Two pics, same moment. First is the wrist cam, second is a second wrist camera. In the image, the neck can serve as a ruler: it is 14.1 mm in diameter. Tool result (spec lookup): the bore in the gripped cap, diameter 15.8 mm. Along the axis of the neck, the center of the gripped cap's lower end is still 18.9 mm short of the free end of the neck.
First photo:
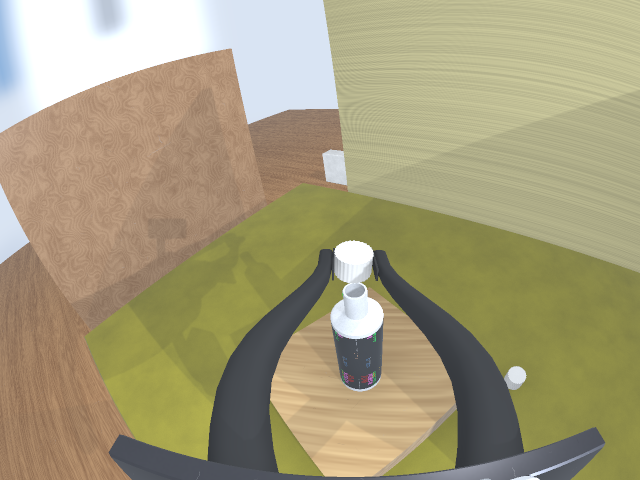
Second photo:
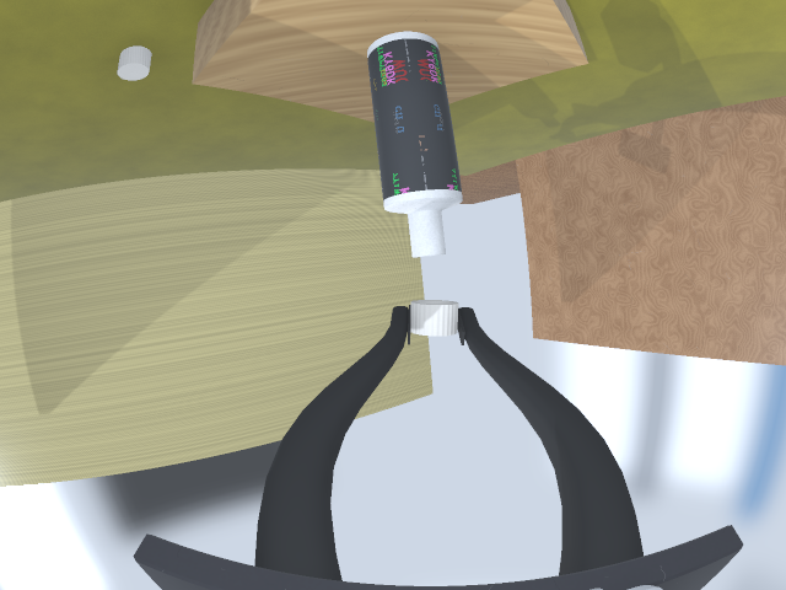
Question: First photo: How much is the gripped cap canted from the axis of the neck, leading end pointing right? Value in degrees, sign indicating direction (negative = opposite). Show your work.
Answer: Leading end at x=352, y=270
10 mm back along its center line: x=353, y=255
If it were straight, that would be at x=351, y=255
The difference has a component of 2.5 px right
At about 2.01 px/mm, that's 2.5 / 2.01 = 1.2 mm
Its back end leans asin(1.2 / 10) = 7° that way, so its leading end points left
Final answer: -7
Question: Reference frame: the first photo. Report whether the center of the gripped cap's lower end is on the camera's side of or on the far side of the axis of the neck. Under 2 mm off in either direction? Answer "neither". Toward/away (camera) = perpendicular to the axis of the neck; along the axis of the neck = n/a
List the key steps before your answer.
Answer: The first photo: leading end at x=352, y=270, neck at x=354, y=290
The second photo: leading end at x=434, y=302, neck at x=429, y=256
Let g be the gap along the axis, d the offset away from the first photo's camera, and s the offset to the right in the first photo
s ≈ -0.3 mm
In the first photo it looks 10.3 mm out along the axis: 0.71 g + 0.71 d = 10.3
In the second photo it looks 18.8 mm out along the axis: 1.0 g + 0.01 d = 18.8
Solving: g = 18.8 mm, d = -4.3 mm
Final answer: camera's side
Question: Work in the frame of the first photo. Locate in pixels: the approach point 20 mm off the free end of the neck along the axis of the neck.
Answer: x=352, y=263
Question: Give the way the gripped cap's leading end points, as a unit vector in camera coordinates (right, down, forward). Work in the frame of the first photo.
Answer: [0.02, 0.82, 0.58]
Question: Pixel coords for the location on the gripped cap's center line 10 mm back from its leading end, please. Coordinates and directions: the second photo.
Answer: x=433, y=326
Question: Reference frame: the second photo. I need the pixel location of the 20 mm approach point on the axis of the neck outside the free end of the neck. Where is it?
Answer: x=434, y=303
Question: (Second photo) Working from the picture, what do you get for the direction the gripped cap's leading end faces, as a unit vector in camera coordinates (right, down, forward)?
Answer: [0.02, -1.00, -0.09]
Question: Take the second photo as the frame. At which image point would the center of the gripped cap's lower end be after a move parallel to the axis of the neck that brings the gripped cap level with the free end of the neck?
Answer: x=430, y=255
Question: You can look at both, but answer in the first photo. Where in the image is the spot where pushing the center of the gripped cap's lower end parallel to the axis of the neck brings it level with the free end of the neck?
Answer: x=354, y=295
